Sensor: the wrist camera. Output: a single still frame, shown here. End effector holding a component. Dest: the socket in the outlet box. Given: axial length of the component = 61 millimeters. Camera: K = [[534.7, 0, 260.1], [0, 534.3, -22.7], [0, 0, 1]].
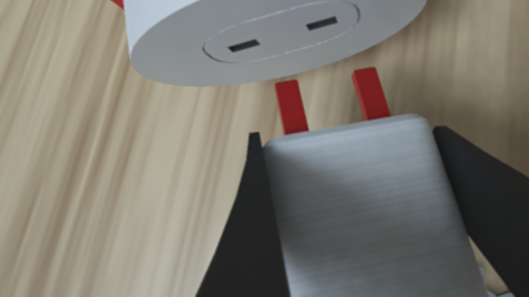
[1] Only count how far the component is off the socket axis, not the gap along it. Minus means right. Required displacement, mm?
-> 8.2 mm

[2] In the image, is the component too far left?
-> No

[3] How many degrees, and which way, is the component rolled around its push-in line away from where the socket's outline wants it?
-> 16.6° clockwise.

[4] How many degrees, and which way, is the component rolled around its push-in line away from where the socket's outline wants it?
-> 16.6° clockwise.

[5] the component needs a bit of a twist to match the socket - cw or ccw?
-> ccw

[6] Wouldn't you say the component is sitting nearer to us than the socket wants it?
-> No

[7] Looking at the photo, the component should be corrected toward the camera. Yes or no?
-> Yes

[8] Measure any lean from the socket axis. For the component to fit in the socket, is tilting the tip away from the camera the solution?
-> No

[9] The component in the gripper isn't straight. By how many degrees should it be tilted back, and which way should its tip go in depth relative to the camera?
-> 5.9°, tip toward the camera

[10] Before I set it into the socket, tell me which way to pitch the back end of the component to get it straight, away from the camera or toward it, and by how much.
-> Away from the camera by 5.9°
